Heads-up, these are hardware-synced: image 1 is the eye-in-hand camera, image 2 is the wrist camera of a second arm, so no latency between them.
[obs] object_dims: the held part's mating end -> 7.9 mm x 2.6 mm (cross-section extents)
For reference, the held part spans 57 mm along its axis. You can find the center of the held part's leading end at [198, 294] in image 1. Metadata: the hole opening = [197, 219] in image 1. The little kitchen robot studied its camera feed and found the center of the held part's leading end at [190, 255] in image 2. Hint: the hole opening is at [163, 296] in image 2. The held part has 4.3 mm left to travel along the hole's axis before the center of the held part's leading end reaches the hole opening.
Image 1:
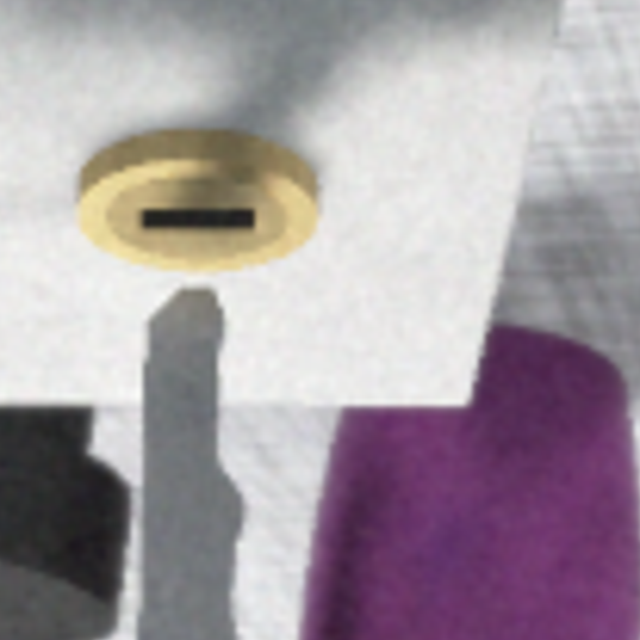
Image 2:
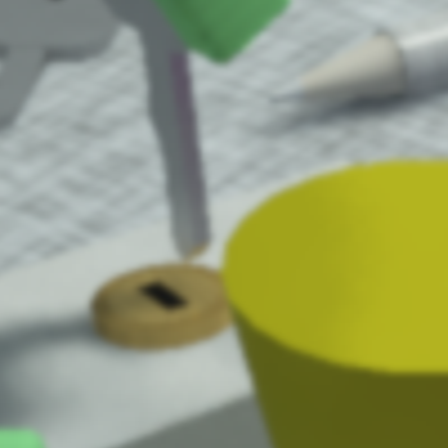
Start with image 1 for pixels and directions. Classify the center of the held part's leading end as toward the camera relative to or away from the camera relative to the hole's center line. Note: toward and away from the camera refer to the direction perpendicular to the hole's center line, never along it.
away

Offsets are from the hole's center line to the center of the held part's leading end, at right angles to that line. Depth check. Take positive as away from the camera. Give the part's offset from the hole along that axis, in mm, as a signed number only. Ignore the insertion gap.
+5

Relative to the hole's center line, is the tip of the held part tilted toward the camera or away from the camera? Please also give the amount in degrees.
0 deg

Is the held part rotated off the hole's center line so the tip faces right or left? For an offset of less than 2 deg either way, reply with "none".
none
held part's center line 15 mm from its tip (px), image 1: [195, 472]
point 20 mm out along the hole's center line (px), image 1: [193, 459]
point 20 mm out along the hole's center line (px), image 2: [142, 150]
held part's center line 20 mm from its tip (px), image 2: [170, 107]
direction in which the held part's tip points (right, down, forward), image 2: [0.05, 0.84, 0.54]
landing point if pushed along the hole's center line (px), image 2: [194, 285]
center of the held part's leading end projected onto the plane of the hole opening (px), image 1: [199, 246]

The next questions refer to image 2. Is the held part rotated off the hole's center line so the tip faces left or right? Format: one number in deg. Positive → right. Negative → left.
0
